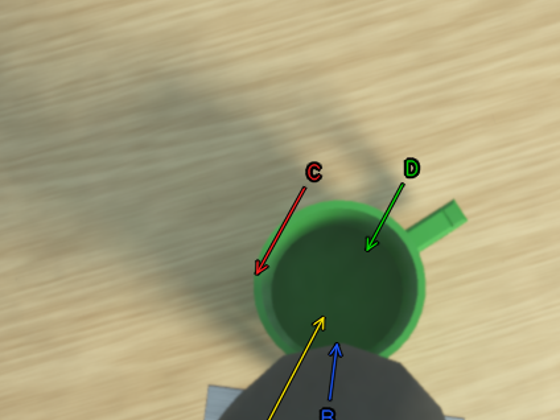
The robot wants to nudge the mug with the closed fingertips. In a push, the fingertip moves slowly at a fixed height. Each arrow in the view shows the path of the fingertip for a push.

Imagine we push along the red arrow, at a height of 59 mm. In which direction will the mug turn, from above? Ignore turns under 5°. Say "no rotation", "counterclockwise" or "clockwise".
counterclockwise
